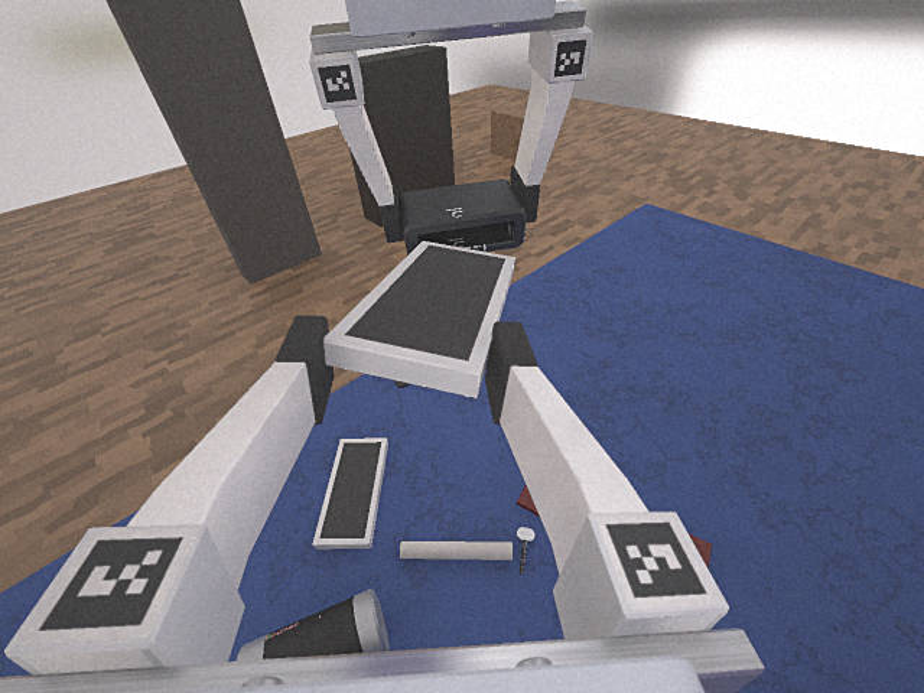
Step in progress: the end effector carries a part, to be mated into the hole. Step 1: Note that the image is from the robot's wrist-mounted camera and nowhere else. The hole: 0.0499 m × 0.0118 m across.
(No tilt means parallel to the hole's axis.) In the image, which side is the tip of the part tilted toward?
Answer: Right
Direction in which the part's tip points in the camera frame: [0.20, -0.50, 0.84]
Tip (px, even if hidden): (467, 257)
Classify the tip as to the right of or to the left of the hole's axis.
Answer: Left
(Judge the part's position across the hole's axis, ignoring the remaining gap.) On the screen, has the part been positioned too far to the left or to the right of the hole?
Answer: It has been positioned too far to the left.
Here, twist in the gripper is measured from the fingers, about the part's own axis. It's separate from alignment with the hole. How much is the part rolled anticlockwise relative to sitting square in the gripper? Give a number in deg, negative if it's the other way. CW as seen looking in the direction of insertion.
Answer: -1.6
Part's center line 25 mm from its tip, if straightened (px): (478, 289)
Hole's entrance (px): (467, 238)
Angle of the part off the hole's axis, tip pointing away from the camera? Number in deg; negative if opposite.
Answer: 24.1
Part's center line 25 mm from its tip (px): (457, 274)
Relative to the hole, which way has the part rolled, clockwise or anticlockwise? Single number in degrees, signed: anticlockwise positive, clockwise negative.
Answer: -8.9
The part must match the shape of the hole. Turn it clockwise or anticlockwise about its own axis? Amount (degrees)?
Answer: Anticlockwise, 8.9°
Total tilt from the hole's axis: 28.6°
